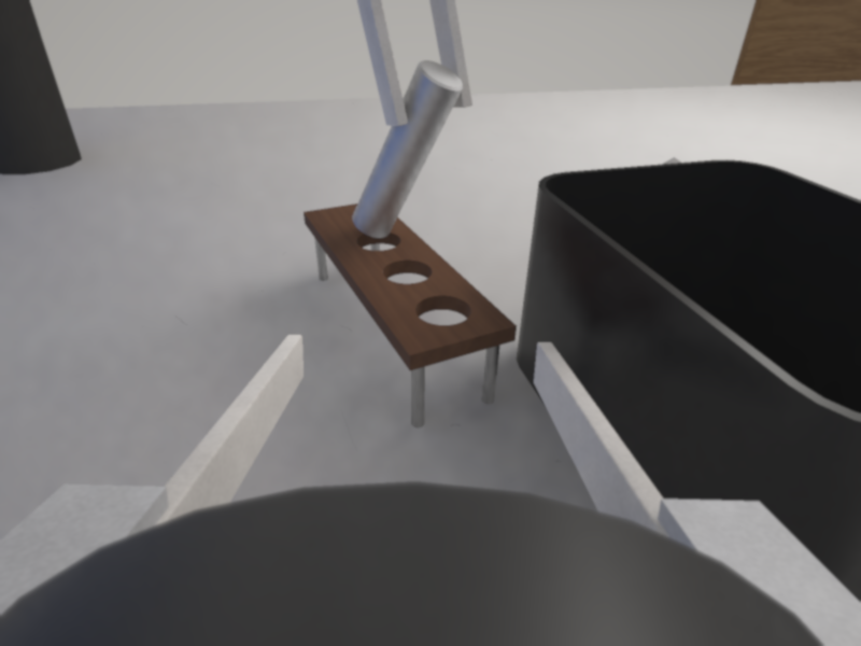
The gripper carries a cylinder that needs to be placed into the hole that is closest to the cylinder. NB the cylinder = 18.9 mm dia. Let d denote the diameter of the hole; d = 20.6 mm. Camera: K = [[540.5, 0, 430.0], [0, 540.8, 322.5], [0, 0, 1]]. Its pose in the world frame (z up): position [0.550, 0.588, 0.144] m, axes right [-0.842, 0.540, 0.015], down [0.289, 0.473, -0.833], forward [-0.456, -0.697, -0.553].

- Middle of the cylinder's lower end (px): (370, 224)
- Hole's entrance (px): (378, 240)
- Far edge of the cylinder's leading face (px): (372, 214)
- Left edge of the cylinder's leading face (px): (353, 219)
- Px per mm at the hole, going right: 2.2
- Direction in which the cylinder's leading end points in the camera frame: [-0.42, 0.62, 0.66]
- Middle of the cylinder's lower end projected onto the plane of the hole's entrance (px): (371, 232)
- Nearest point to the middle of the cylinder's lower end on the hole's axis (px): (378, 232)
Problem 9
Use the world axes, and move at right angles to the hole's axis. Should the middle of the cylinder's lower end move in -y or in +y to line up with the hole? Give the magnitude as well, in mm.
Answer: 9.3 mm +y
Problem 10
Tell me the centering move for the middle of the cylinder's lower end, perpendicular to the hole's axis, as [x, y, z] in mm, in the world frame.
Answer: [1.1, 9.3, 0.0]
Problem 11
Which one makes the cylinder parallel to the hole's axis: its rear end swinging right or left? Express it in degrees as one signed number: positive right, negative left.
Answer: -23
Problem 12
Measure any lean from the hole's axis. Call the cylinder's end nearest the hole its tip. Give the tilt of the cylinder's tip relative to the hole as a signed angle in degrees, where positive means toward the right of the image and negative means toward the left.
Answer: -23°
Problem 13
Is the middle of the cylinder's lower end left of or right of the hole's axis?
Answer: Left
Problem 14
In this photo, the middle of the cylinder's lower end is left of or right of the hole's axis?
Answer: Left
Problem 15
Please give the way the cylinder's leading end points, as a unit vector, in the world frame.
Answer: [0.23, -0.39, -0.89]
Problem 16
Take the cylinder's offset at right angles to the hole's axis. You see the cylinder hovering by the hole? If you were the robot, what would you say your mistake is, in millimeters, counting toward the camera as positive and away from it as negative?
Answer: -8.8 mm
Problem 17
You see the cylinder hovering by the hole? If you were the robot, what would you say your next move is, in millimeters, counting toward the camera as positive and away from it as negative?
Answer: +8.8 mm
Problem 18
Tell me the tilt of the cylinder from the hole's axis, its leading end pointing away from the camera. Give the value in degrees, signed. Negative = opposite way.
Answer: +15
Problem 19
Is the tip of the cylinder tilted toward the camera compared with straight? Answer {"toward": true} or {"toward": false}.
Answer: {"toward": false}
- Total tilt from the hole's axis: 27 deg
